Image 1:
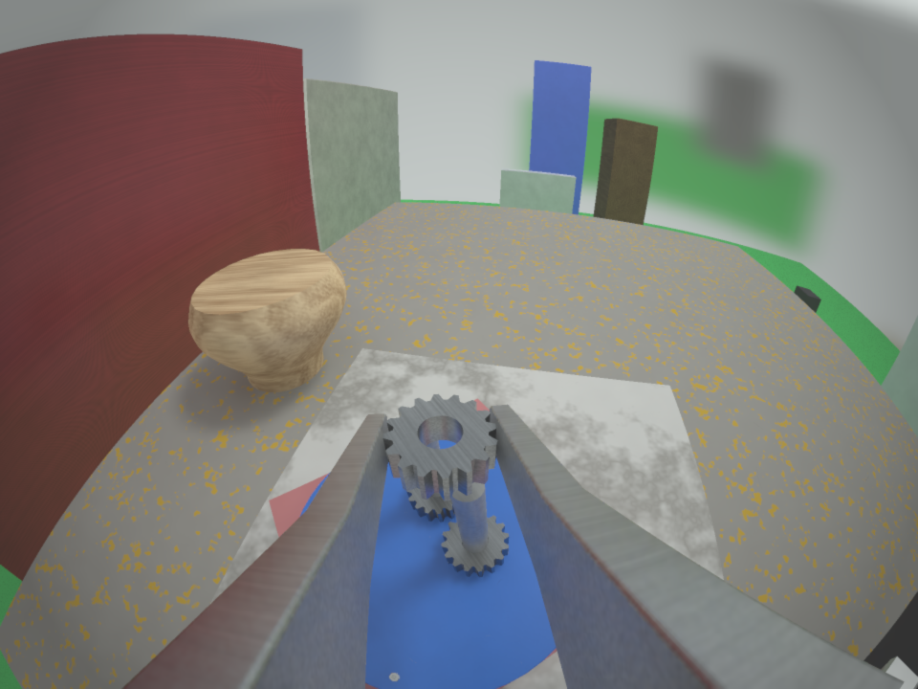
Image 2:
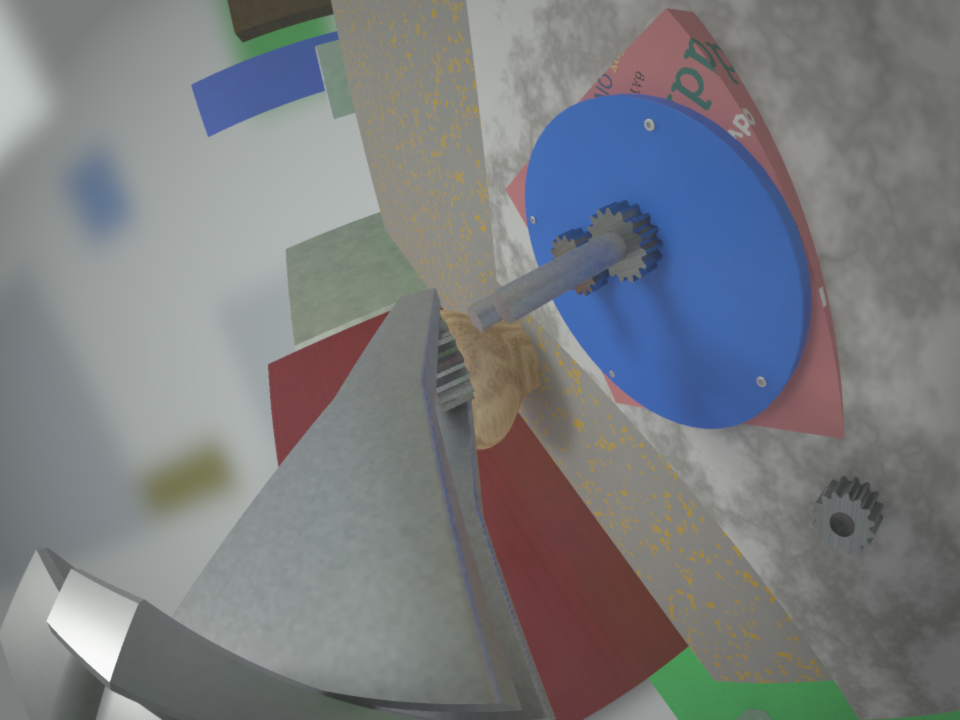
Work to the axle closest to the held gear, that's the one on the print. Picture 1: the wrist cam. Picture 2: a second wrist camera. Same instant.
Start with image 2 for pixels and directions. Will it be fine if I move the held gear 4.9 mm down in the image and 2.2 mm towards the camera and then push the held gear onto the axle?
No. That move goes the wrong way. Tilt the held gear's tail end 6° down in the image, pivoting on its leading end. Shift the held gear 4.9 mm up in the image and 2.2 mm towards the camera. Then push it straight on.
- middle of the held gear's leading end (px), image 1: [442, 455]
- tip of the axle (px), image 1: [466, 486]
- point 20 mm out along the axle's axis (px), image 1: [461, 450]
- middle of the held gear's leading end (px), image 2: [453, 354]
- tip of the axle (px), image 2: [501, 307]
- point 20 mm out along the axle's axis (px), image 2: [444, 339]
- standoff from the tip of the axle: 19.6 mm
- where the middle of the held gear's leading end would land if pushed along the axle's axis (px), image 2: [507, 322]
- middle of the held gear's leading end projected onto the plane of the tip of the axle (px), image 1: [450, 490]
